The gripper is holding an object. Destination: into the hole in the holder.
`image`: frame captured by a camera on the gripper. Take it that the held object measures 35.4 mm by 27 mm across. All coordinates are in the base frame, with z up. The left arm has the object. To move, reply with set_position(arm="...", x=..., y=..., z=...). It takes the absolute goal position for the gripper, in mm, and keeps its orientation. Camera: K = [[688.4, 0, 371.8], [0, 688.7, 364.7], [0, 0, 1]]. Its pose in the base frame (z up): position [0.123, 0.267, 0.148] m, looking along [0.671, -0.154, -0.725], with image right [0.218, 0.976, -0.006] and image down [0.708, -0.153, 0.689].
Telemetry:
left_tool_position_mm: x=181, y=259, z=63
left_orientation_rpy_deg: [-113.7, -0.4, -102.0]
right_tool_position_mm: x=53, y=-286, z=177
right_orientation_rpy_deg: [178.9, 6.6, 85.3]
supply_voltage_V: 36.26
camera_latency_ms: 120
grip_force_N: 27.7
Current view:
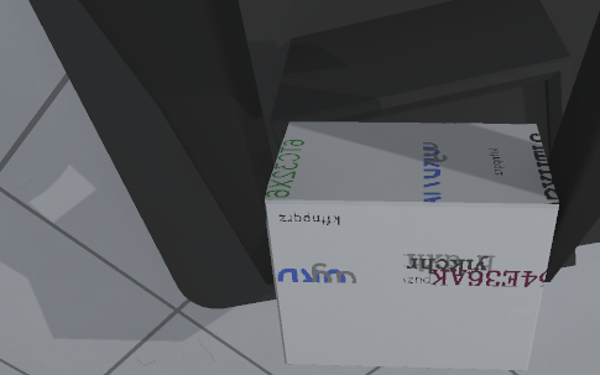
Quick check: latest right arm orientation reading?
[178.9, 6.6, 85.3]

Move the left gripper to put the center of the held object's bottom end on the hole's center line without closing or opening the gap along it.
set_position(arm="left", x=187, y=263, z=63)

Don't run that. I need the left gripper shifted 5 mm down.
set_position(arm="left", x=181, y=259, z=58)
